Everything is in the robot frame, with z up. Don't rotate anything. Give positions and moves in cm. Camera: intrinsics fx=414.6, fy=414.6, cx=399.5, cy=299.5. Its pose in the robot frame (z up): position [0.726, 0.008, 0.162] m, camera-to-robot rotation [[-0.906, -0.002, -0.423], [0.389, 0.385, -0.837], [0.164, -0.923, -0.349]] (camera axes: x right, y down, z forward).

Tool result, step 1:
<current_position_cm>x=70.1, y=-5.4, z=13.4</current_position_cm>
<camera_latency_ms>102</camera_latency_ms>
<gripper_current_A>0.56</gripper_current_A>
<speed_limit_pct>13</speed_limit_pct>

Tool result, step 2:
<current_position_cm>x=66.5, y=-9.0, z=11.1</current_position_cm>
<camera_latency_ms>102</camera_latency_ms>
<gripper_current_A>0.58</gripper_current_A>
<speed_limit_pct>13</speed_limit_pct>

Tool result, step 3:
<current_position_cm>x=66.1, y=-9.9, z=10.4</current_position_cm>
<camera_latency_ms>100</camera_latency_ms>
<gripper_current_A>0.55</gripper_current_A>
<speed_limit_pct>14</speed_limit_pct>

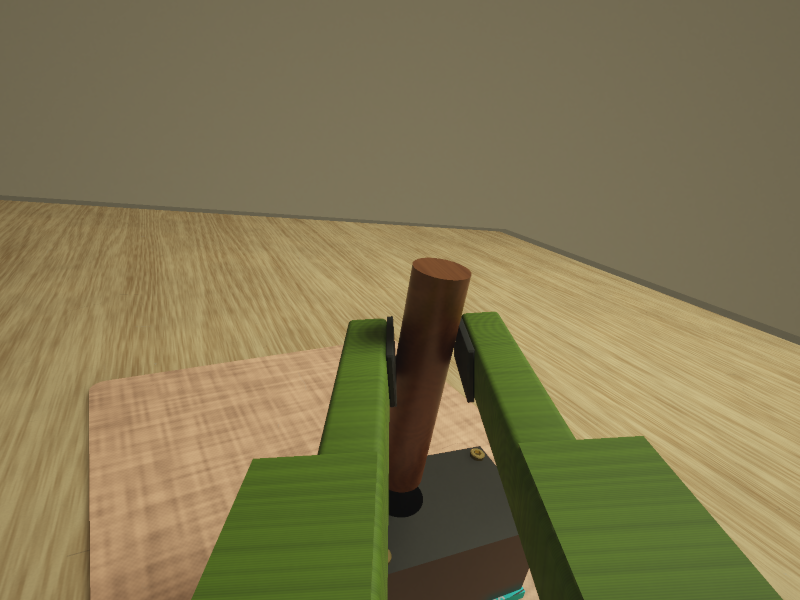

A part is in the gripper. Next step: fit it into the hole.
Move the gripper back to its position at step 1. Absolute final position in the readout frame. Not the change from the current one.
x=70.1, y=-5.4, z=13.4
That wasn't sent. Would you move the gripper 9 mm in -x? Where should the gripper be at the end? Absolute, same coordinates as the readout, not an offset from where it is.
x=65.2, y=-9.9, z=10.4
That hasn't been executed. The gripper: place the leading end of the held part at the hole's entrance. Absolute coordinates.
x=66.0, y=-9.8, z=9.3
